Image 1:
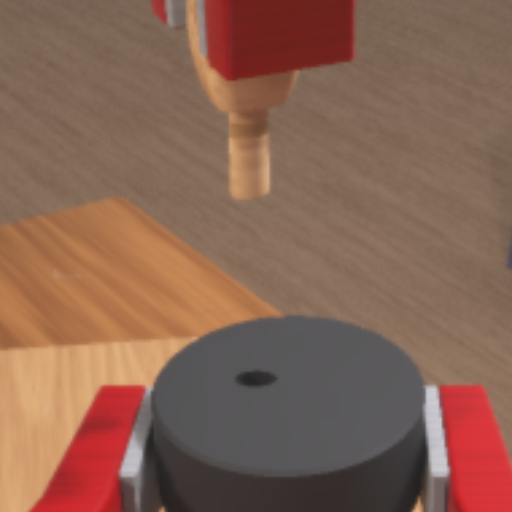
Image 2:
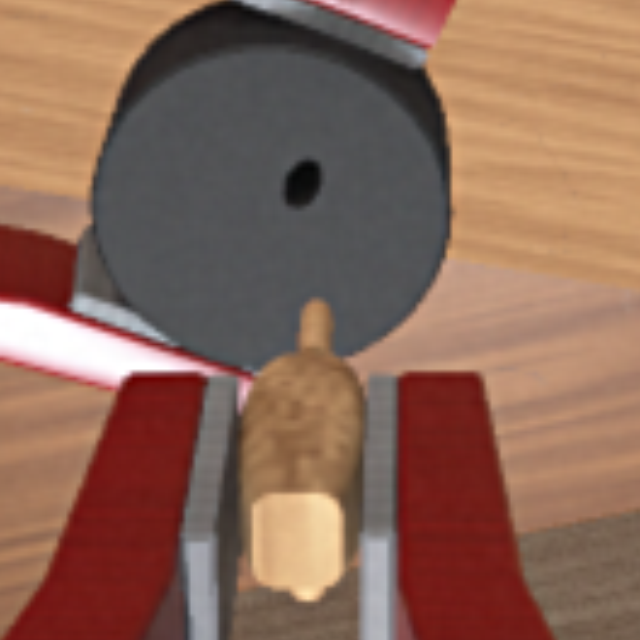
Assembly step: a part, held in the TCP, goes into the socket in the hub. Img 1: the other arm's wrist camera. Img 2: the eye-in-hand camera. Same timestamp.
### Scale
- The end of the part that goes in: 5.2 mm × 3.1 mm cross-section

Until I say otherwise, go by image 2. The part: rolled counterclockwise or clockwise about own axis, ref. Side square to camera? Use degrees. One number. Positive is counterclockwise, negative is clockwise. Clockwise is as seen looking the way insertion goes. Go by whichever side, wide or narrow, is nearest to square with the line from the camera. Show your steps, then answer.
Across its tip, its midline runs from [300, 323] to [333, 323]
Square to the camera, that would run from [300, 321] to [333, 324]
So it's rolled about 6° counterclockwise
Final answer: 6

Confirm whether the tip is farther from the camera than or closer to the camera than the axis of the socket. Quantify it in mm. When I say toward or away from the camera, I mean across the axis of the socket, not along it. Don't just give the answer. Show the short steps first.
Image 2: tip at [317, 323], socket at [302, 184]
Image 1: tip at [250, 193], socket at [255, 378]
Let g be the gap along the axis, d the offset away from image 2's camera, and s the offset to the right in image 2
s ≈ 2.8 mm
In image 2 it looks 12.4 mm out along the axis: 0.43 g + 0.9 d - 0.01 s = 12.4
In image 1 it looks 24.0 mm out along the axis: 0.82 g + 0.13 d + 0.55 s = 24.0
Solving: g = 27.3 mm, d = 0.8 mm
Final answer: 0.8 mm farther

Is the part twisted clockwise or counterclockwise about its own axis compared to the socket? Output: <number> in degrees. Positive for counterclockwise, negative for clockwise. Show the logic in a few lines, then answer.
Across its tip, its midline runs from [300, 323] to [333, 323]
Matched to the socket, that would run from [301, 317] to [332, 328]
So it's rolled about 23° counterclockwise
Final answer: 23

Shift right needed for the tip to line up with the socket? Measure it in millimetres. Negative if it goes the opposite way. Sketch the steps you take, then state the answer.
Tip at [317, 323], socket at [302, 184]
Gap along the axis ≈ 27.1 mm
Pushed straight in, it lands at [328, 195]
Its miss has a component of 27.2 px right
Scale that way ≈ 9.65 px/mm
Offset = 27.2 / 9.65 = 2.8 mm
Final answer: -2.8

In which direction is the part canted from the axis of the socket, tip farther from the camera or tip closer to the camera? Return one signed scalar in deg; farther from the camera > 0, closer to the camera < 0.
-1

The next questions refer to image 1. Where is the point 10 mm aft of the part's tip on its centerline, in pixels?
[248, 122]

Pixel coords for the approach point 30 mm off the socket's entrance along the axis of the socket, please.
[247, 183]

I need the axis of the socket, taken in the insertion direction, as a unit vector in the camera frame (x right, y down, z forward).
[0.00, 0.88, 0.47]

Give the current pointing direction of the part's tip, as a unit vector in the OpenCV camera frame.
[-0.02, 0.88, 0.47]

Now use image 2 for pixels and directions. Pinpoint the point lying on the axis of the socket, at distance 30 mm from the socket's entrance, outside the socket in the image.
[285, 326]

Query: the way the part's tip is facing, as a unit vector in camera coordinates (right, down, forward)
[-0.02, -0.39, 0.92]

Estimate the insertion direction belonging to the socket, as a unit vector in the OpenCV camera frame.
[-0.02, -0.38, 0.92]

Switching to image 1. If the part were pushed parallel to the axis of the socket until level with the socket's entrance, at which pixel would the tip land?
[257, 366]
